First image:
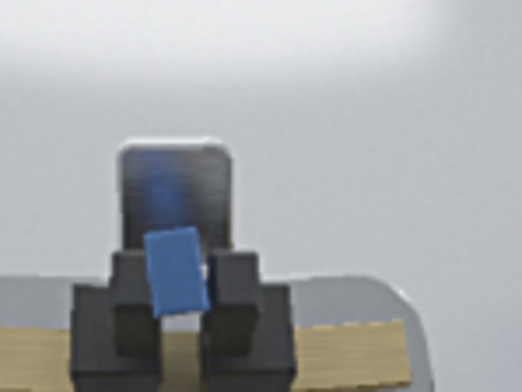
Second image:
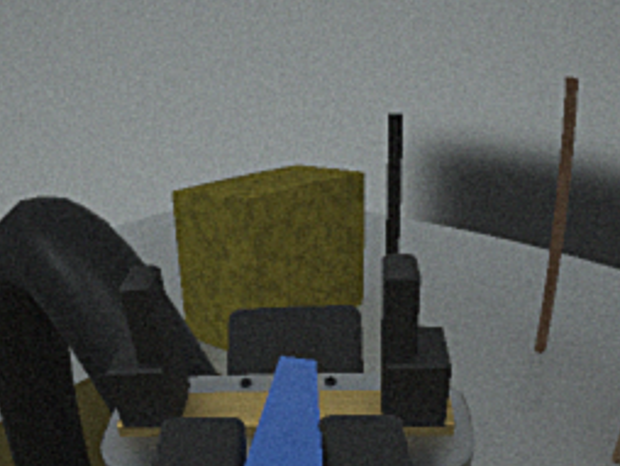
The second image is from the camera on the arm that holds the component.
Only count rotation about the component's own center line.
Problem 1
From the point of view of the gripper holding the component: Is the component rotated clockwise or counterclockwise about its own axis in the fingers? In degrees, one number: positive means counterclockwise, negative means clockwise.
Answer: -8

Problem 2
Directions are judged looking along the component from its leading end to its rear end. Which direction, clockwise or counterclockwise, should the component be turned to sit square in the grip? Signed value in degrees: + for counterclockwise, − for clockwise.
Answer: -8

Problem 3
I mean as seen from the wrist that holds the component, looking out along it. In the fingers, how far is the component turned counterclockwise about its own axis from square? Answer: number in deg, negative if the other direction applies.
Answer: -8
